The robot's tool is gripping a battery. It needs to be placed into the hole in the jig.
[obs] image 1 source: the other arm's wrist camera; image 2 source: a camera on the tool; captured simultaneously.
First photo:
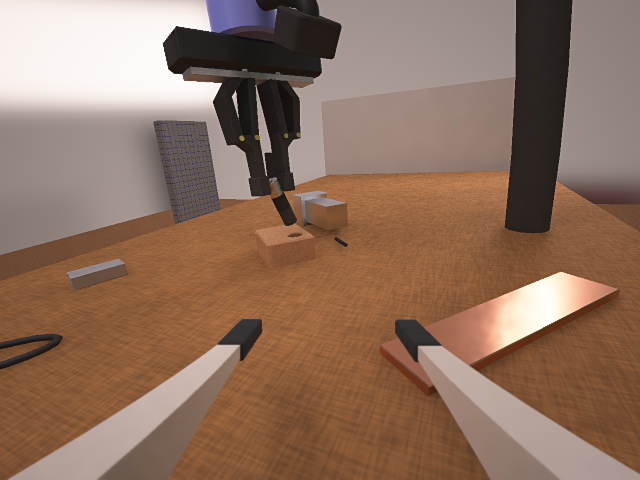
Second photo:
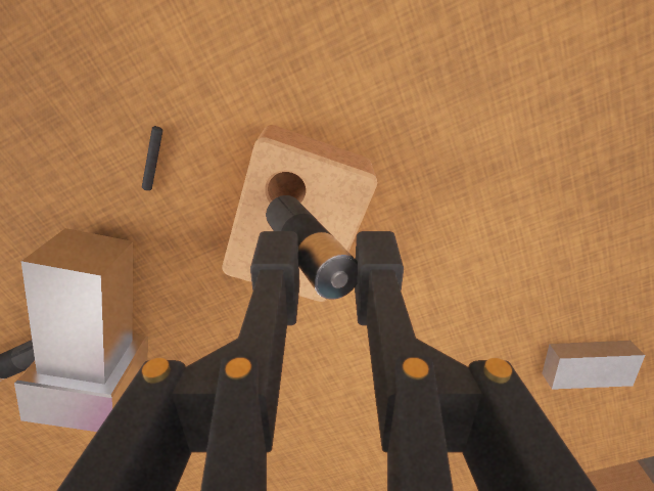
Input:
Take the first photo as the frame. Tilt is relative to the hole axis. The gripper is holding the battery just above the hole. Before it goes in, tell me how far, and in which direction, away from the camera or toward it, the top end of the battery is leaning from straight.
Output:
14 degrees, toward the camera

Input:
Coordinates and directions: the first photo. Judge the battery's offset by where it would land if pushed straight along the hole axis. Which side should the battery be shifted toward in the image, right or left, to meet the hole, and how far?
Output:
Right, 2.2 mm

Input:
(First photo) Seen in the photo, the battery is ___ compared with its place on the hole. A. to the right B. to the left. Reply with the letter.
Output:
B

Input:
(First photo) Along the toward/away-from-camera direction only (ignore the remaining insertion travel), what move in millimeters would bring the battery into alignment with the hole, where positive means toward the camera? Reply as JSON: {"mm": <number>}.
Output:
{"mm": 3.2}

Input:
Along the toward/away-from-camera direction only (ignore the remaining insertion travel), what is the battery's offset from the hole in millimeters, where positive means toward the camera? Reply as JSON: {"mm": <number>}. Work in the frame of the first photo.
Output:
{"mm": -3.2}

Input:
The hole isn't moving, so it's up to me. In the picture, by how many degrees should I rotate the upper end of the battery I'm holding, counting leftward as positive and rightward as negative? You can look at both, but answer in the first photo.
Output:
-19°
